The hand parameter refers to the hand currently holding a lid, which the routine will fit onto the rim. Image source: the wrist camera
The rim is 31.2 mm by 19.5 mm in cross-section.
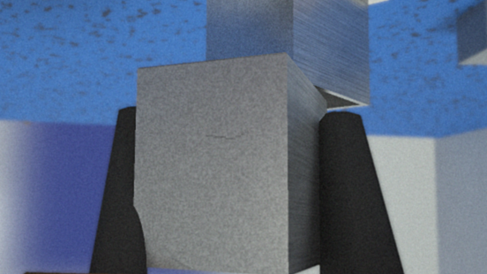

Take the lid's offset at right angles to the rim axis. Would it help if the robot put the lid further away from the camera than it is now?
Yes

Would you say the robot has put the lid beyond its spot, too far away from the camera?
No

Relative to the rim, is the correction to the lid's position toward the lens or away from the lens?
Away from the lens

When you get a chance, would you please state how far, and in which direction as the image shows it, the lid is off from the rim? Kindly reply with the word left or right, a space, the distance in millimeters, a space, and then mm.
left 9 mm

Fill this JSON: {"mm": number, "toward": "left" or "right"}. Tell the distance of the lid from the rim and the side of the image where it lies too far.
{"mm": 9, "toward": "left"}

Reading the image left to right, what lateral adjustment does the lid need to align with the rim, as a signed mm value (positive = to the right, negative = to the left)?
+9 mm
